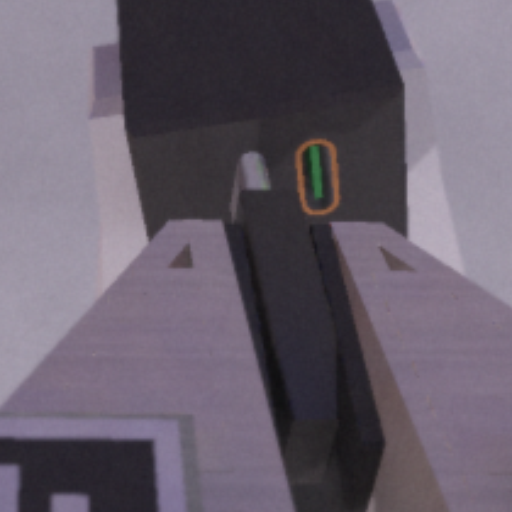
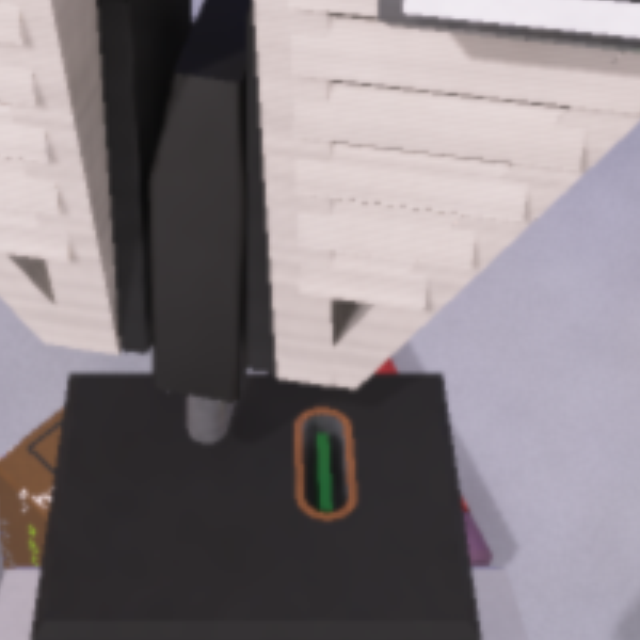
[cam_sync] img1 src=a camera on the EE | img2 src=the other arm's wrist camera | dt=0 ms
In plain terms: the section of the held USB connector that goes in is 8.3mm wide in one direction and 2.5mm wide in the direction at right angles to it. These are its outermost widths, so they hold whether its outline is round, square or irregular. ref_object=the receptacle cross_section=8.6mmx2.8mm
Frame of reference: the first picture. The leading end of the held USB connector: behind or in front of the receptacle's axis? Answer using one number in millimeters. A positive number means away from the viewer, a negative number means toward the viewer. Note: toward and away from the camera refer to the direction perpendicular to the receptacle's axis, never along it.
-3.7
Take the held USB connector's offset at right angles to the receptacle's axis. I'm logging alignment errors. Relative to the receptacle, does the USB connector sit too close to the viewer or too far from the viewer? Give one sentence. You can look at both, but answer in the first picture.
It sits too close to the viewer.
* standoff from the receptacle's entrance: 2.8 mm
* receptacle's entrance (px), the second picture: (324,462)
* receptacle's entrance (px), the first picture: (317,177)
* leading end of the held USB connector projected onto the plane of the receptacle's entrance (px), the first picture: (243,163)
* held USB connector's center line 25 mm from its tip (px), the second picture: (224,96)
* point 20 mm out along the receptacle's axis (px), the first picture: (356,329)
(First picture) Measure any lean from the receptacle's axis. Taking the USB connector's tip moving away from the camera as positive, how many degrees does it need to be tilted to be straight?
5°
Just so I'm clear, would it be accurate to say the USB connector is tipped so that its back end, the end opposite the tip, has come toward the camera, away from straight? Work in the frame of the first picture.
No
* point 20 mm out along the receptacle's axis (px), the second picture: (333,217)
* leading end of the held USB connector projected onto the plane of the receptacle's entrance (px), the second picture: (218,426)
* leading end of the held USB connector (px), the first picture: (246,182)
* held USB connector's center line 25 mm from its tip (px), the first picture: (296,403)
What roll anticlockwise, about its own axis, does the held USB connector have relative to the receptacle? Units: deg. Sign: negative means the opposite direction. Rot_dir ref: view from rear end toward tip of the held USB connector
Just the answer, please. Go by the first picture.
-12
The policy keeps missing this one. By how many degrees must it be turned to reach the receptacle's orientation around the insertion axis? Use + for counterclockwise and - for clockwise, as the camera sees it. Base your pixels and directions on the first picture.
12°
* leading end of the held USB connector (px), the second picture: (217,395)
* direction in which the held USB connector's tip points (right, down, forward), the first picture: [-0.04, -0.68, 0.73]
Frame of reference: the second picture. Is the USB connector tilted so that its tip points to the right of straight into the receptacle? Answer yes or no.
no
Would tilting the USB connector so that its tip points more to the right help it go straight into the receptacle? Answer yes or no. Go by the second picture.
yes
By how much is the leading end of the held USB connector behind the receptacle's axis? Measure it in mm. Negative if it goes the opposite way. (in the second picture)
3.0
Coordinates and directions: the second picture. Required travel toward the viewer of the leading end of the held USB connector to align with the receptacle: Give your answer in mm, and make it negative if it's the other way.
3.0
